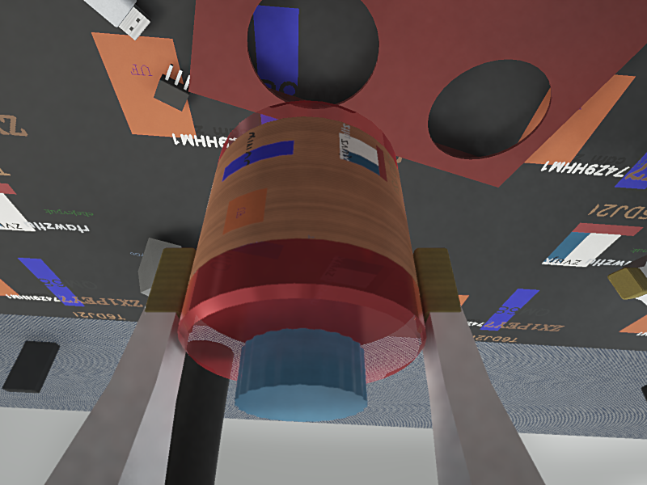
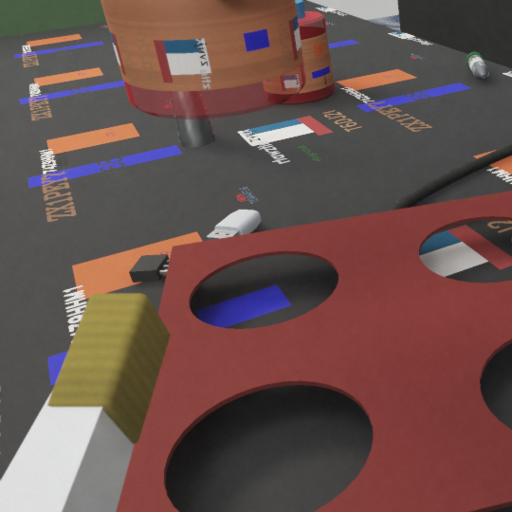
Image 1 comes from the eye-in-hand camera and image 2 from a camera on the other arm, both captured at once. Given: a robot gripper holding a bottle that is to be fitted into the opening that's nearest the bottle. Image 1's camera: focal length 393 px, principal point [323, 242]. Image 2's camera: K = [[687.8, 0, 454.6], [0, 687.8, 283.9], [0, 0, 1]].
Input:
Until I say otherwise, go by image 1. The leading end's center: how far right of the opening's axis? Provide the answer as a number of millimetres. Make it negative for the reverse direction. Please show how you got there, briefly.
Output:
Leading end at [308, 175], opening at [313, 52]
Gap along the axis ≈ 81.9 mm
Pushed straight in, it lands at [318, 51]
Its miss has a component of 5.5 px right
Scale that way ≈ 2.14 px/mm
Offset = 5.5 / 2.14 = 2.6 mm
Answer: 2.6
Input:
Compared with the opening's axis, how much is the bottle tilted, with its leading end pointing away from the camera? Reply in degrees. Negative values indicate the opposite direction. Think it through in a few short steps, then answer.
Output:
If it were straight, the bottle would be seen about 44° from end-on
It's seen about 43° from end-on
Its back end leans 44 - 43 = 1° toward the camera, so its leading end points away from the camera
Answer: 1
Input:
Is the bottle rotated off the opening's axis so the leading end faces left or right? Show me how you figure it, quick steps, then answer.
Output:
Leading end at [308, 175]
50 mm back along its center line: [304, 303]
If it were straight, that would be at [298, 305]
The difference has a component of 5.7 px right
At about 3.72 px/mm, that's 5.7 / 3.72 = 1.5 mm
Its back end leans asin(1.5 / 50) = 2° that way, so its leading end points left
Answer: left
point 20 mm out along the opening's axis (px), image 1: [310, 76]
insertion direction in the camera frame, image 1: [0.03, -0.81, 0.59]
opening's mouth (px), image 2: [265, 286]
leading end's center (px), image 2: [221, 93]
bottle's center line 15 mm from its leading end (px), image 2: [212, 49]
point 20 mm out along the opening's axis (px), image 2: [255, 244]
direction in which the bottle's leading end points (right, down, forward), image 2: [0.02, 0.85, 0.53]
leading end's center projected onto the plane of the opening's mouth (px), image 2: [267, 288]
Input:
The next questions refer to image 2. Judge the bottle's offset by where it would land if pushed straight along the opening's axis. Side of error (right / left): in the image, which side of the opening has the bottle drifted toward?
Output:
Right
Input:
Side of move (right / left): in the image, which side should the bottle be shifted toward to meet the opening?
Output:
Left
